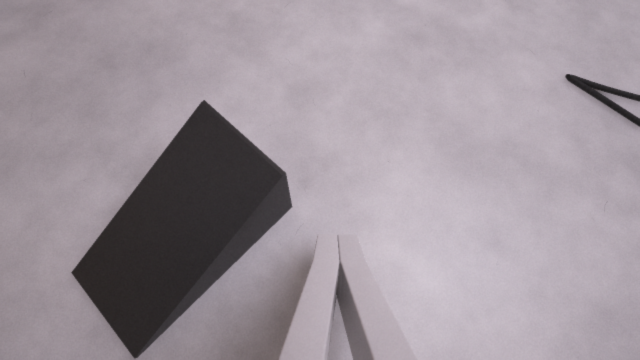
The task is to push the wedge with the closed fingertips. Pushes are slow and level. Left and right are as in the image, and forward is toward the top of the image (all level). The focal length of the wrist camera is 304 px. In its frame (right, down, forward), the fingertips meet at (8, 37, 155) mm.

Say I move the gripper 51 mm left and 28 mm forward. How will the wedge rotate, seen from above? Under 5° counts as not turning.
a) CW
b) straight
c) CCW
c
